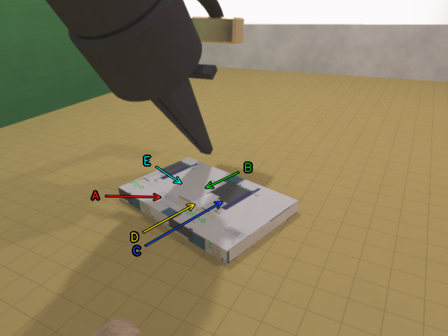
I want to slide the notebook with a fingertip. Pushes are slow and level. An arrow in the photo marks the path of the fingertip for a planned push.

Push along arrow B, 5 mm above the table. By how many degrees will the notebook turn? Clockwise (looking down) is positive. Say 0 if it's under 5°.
-16
